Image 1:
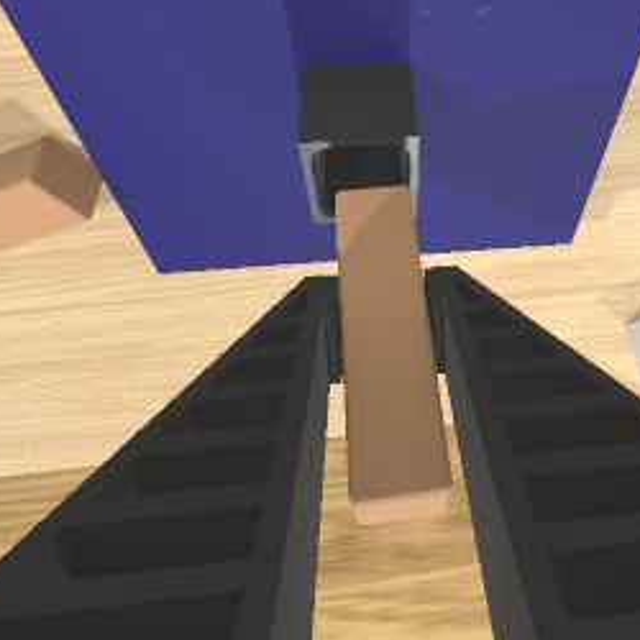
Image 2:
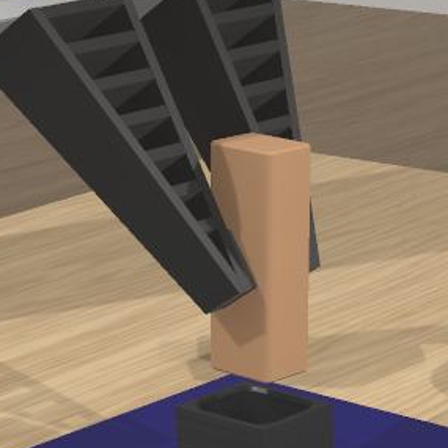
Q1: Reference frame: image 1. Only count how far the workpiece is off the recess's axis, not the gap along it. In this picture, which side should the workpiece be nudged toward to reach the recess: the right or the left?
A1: It should be nudged toward the left.

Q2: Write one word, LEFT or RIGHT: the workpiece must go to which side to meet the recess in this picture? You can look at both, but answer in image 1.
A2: LEFT

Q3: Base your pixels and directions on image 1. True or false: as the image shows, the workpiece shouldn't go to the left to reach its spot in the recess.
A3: False

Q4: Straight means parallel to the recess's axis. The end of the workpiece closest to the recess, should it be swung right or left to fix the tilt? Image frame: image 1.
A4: It should be swung right.

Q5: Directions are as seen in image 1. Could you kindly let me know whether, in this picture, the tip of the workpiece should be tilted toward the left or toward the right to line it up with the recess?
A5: The tip should be tilted toward the right.
